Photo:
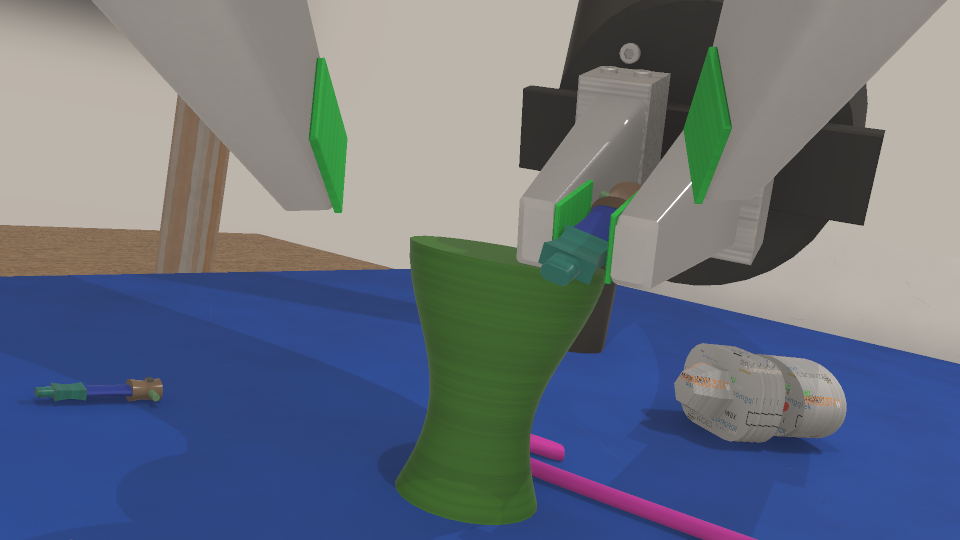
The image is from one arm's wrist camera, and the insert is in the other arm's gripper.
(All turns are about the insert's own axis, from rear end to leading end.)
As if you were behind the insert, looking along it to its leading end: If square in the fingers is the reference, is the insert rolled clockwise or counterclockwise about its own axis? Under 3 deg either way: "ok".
Counterclockwise
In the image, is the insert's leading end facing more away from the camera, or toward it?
Toward
